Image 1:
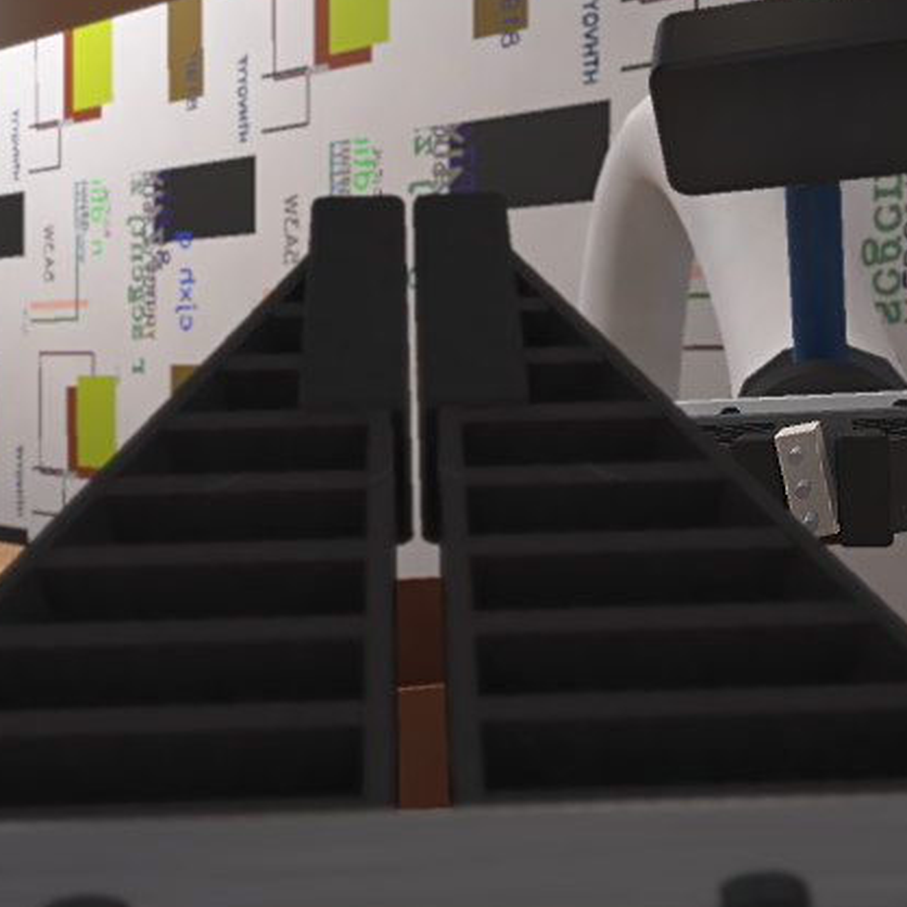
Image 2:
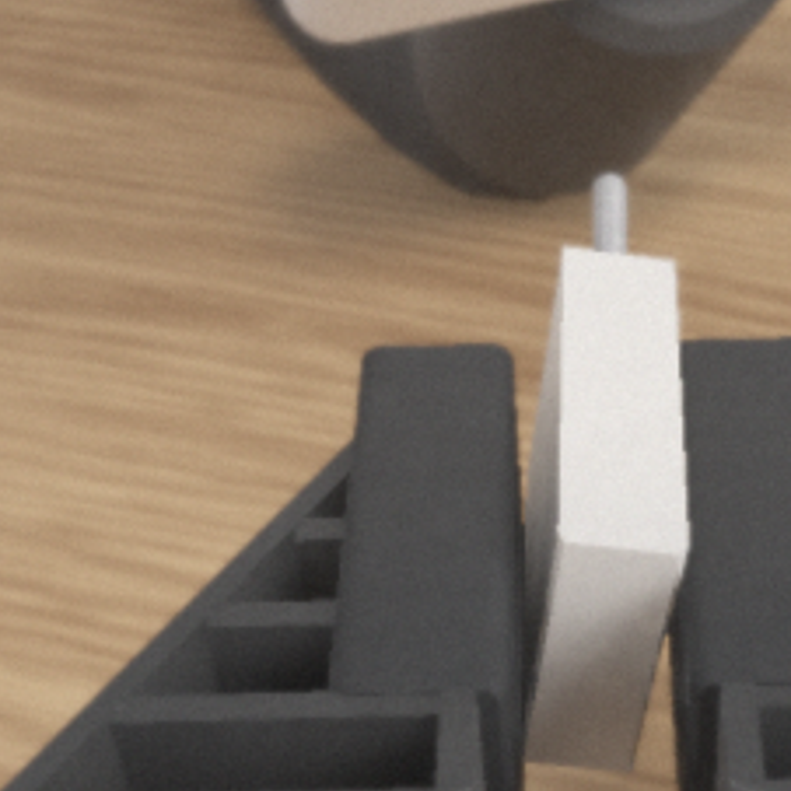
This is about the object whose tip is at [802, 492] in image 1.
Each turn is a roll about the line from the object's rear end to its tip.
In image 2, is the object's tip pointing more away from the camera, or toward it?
away
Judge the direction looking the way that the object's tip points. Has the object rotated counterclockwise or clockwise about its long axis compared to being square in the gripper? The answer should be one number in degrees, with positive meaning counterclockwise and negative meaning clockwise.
-9.6
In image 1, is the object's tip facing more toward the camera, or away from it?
toward
